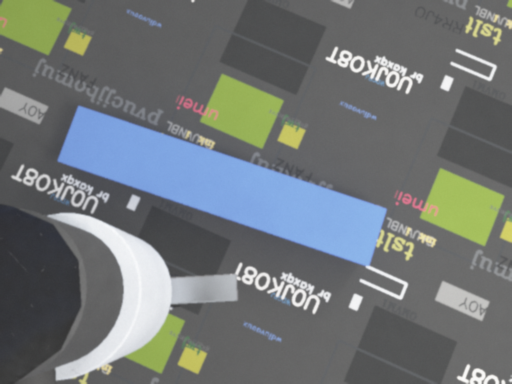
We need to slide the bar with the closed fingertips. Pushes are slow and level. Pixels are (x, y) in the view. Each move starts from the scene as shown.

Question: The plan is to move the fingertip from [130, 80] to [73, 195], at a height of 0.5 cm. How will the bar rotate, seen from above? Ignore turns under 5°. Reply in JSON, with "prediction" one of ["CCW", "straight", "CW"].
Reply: {"prediction": "CCW"}

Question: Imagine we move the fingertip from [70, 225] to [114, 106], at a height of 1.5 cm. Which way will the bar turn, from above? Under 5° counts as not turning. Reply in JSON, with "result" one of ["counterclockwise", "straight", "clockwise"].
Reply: {"result": "clockwise"}

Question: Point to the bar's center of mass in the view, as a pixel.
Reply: [222, 187]

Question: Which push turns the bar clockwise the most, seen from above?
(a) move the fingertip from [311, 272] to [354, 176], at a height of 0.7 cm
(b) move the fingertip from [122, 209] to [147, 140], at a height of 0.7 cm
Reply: (b)

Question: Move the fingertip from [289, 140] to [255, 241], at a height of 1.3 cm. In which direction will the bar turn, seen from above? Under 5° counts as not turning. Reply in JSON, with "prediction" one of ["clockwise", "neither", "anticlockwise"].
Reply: {"prediction": "clockwise"}

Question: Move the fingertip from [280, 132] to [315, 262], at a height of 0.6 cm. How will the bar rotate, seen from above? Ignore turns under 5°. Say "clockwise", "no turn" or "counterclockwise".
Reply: clockwise

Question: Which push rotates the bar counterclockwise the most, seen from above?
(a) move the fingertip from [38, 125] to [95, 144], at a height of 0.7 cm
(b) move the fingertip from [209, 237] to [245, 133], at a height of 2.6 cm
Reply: (b)

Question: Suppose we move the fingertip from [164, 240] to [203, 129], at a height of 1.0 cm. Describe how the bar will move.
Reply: It slides, and turns clockwise by about 35° (seen from above).
